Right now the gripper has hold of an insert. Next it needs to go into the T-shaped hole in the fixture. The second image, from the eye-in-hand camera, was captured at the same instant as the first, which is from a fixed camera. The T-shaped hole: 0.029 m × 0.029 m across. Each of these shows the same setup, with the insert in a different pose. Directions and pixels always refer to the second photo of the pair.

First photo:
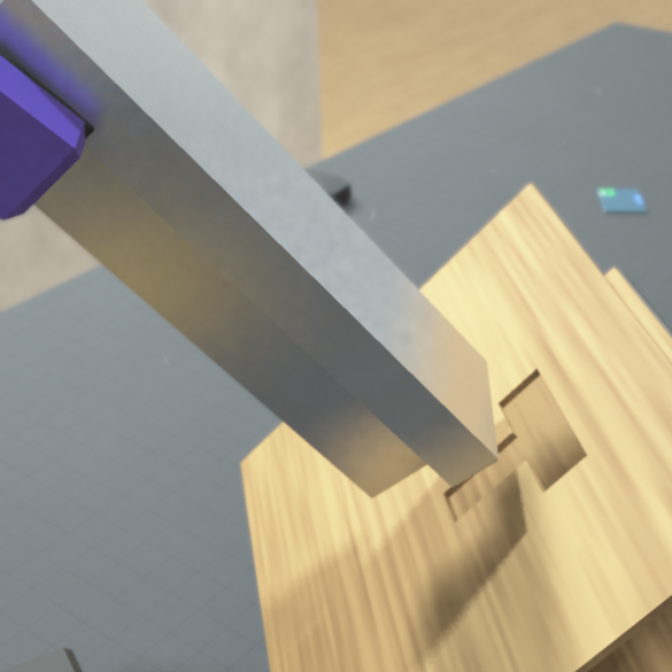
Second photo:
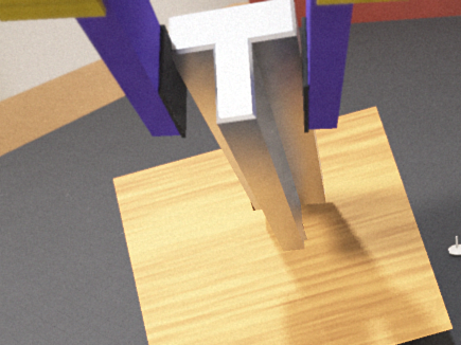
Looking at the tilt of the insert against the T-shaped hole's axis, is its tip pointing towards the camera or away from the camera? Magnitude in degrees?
3.6 degrees towards
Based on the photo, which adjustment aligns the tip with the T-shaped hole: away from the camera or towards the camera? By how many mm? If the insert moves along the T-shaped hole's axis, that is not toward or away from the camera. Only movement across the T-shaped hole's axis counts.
6.6 mm away
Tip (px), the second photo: (291, 216)
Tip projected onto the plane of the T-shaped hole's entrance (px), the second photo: (292, 225)

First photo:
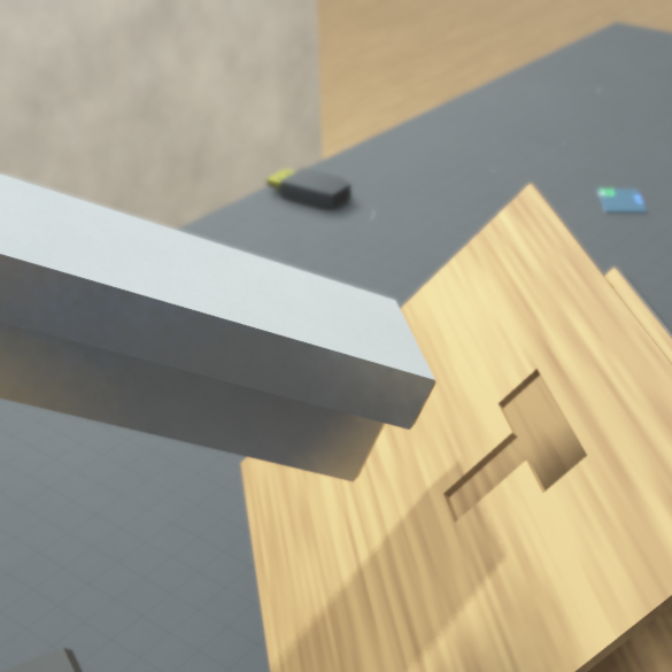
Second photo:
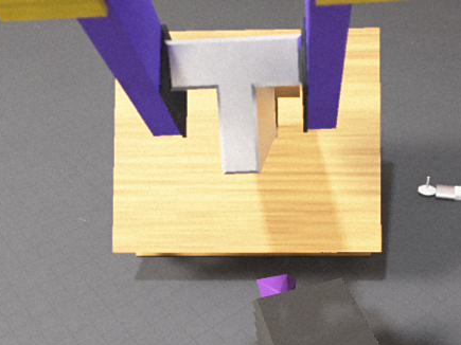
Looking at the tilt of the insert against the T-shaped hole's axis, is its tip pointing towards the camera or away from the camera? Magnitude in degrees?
20.4 degrees away
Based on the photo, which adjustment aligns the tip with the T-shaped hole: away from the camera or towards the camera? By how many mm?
5.5 mm away
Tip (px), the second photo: (264, 98)
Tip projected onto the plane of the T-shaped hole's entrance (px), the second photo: (268, 118)

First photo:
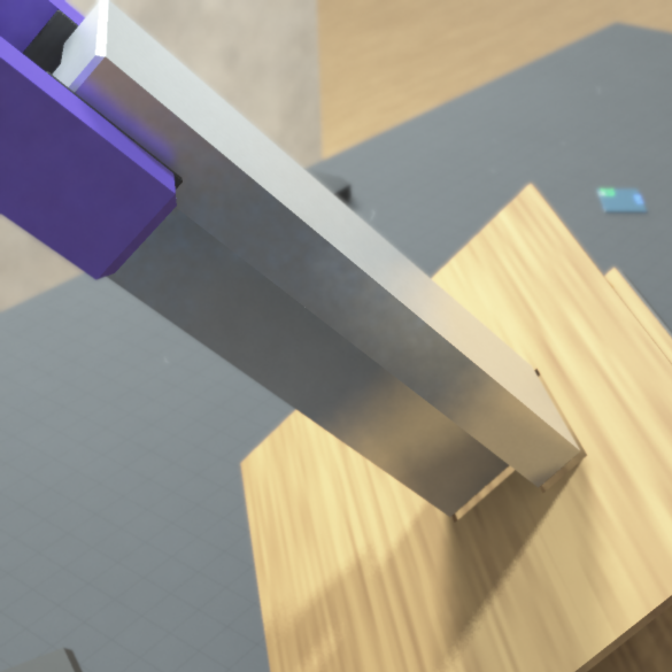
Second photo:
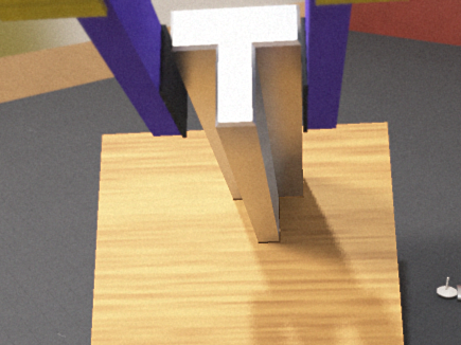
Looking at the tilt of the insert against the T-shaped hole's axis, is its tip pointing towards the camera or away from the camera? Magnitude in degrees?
0.0 degrees
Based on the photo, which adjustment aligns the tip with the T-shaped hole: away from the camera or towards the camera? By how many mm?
0.0 mm
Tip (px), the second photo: (268, 207)
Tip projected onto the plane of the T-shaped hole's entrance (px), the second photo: (268, 208)

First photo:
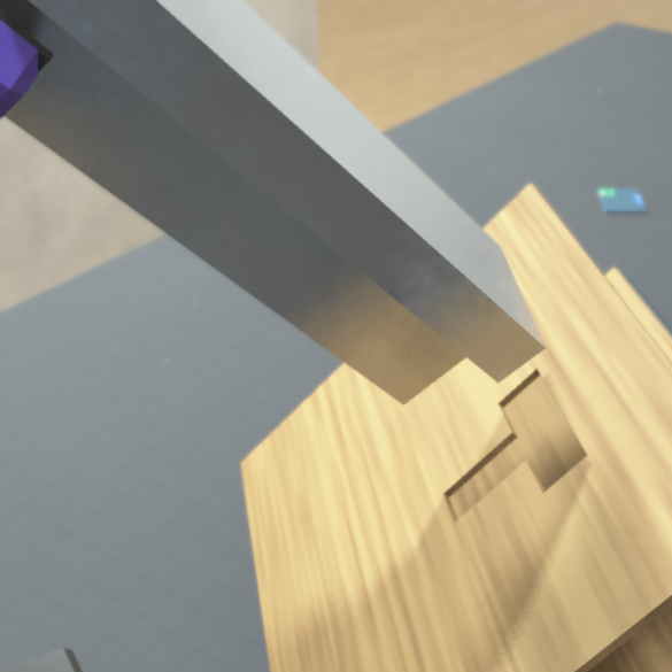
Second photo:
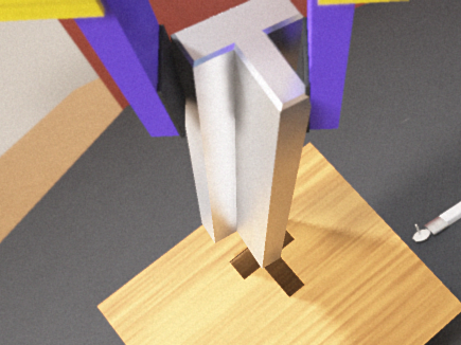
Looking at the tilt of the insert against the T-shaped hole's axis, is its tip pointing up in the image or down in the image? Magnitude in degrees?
5.3 degrees down
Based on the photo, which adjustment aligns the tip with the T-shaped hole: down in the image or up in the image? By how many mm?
6.7 mm down
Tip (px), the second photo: (251, 235)
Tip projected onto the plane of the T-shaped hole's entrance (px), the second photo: (254, 251)

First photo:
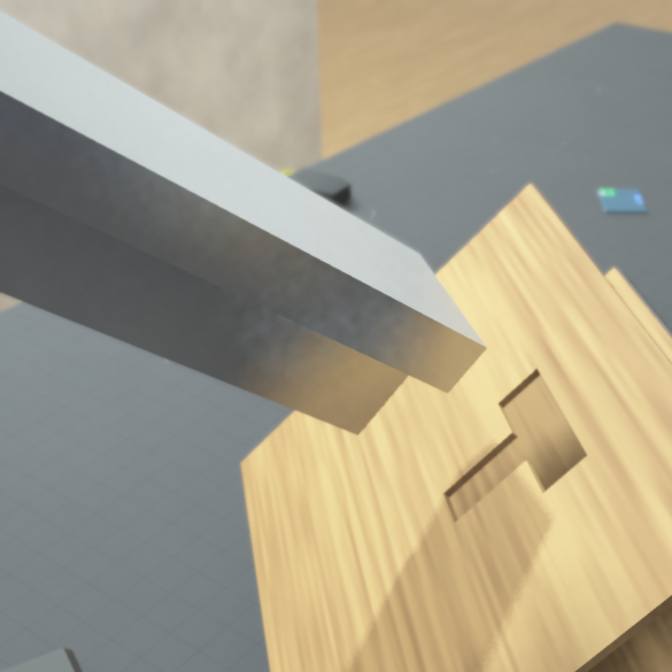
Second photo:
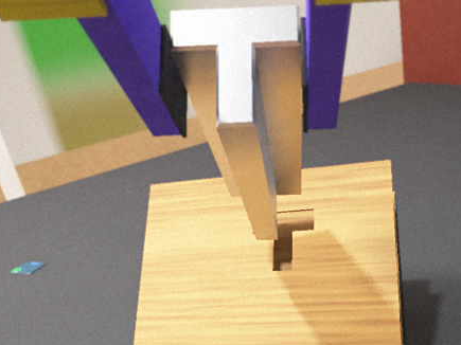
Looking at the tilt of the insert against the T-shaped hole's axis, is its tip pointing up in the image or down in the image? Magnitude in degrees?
6.9 degrees up
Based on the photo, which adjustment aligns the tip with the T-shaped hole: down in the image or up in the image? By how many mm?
3.1 mm down
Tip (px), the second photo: (266, 206)
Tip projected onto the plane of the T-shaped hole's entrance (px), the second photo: (285, 233)
